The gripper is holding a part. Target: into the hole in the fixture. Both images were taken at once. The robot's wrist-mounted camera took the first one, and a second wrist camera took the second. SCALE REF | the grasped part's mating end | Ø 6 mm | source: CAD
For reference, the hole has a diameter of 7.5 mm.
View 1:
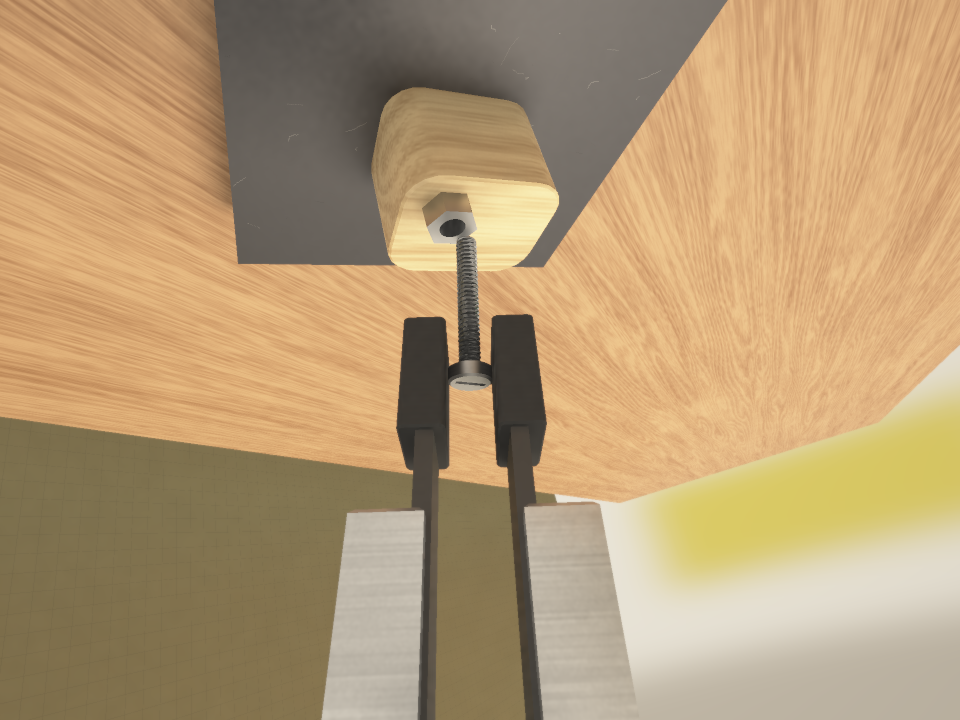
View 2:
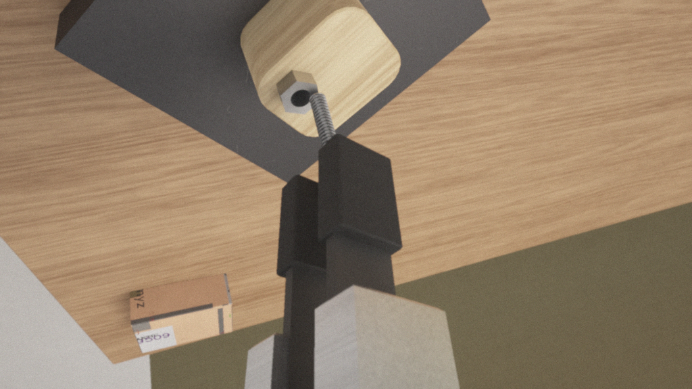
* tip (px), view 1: (466, 241)
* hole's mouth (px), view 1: (452, 228)
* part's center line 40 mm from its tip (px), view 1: (470, 369)
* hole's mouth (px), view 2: (300, 98)
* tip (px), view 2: (317, 98)
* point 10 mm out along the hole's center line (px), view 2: (308, 116)
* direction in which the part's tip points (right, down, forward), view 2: [-0.23, -0.85, 0.48]
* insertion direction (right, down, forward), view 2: [-0.33, -0.72, 0.61]
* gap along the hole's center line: 2.1 mm
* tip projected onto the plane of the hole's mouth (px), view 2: (315, 94)
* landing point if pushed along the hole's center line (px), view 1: (464, 235)
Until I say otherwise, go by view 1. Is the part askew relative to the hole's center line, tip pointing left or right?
right
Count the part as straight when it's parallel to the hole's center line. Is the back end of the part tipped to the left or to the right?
left
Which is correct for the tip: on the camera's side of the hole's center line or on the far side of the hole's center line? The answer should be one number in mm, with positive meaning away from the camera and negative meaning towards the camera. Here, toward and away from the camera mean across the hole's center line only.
+4.7
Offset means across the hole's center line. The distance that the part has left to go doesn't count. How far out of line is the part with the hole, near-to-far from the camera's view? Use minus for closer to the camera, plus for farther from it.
+4.7 mm
